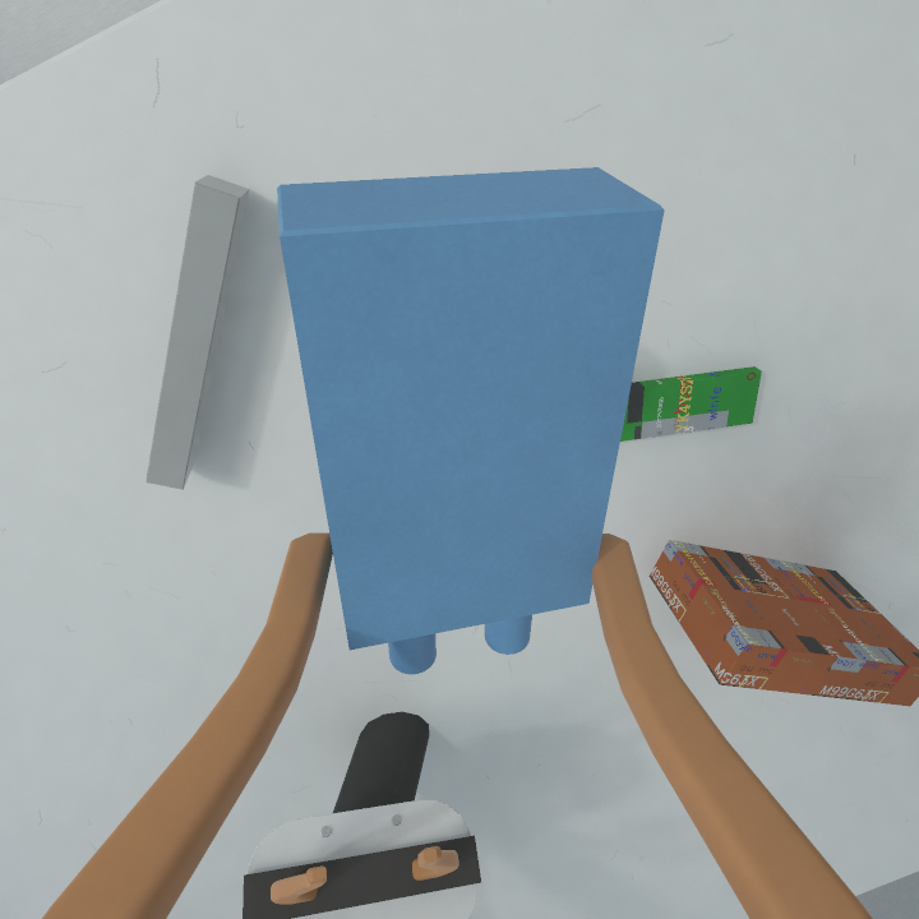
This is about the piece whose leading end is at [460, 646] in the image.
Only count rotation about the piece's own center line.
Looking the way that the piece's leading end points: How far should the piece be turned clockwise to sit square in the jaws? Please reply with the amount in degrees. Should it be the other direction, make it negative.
14
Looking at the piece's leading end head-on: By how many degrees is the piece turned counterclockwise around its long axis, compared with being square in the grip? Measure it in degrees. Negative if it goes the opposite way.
-14
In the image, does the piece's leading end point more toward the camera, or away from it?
Away
